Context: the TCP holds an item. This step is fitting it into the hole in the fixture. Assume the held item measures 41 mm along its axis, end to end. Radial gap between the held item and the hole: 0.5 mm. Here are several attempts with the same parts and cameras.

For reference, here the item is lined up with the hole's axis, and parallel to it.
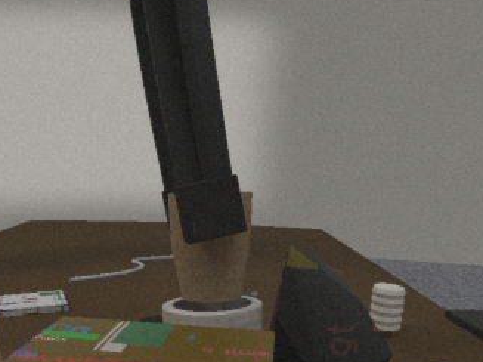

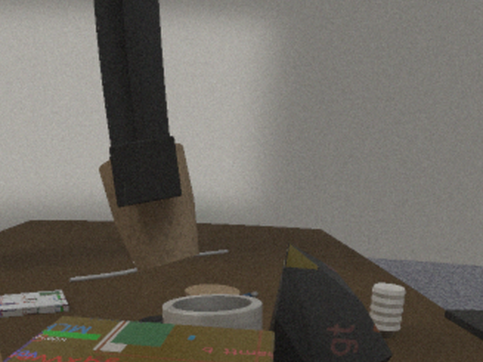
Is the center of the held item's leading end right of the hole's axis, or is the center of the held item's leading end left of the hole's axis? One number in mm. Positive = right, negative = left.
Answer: -16.1
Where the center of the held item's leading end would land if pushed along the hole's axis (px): (170, 310)

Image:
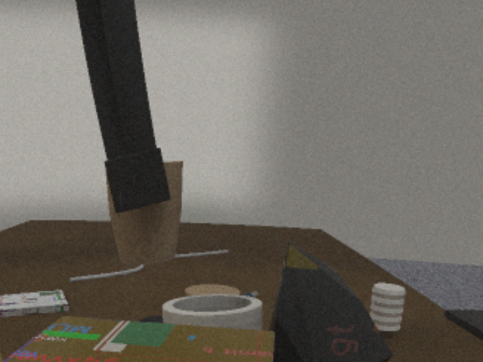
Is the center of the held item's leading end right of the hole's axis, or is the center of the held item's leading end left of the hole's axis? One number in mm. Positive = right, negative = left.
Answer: -26.0
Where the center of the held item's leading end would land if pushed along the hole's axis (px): (149, 296)

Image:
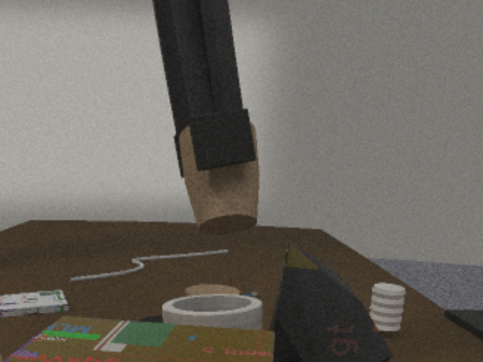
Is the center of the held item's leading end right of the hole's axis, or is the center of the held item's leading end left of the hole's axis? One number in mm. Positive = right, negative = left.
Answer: 6.8
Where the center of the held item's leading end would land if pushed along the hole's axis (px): (229, 300)

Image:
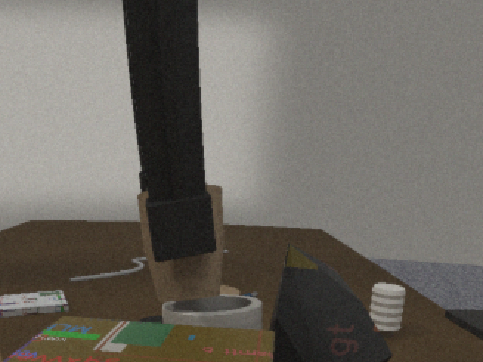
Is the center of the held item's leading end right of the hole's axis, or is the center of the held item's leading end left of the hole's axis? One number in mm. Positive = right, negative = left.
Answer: -8.8
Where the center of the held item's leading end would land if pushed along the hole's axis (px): (189, 306)

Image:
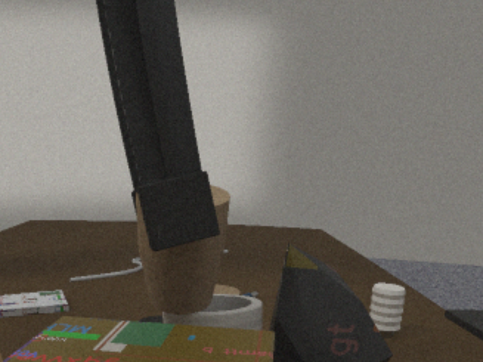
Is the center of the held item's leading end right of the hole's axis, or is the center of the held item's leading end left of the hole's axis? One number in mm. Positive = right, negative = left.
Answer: -12.1
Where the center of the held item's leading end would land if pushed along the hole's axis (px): (181, 308)

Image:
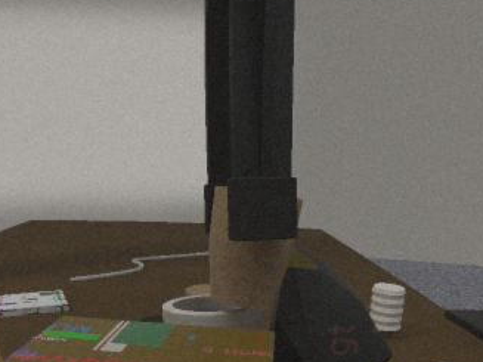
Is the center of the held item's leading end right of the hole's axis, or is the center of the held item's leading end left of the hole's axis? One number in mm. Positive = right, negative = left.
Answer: 11.5
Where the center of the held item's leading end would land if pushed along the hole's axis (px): (242, 308)

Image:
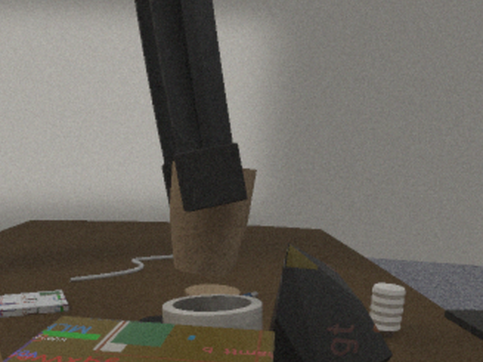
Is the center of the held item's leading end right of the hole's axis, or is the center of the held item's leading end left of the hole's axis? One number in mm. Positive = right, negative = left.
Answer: -3.0
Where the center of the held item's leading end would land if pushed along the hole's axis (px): (204, 302)
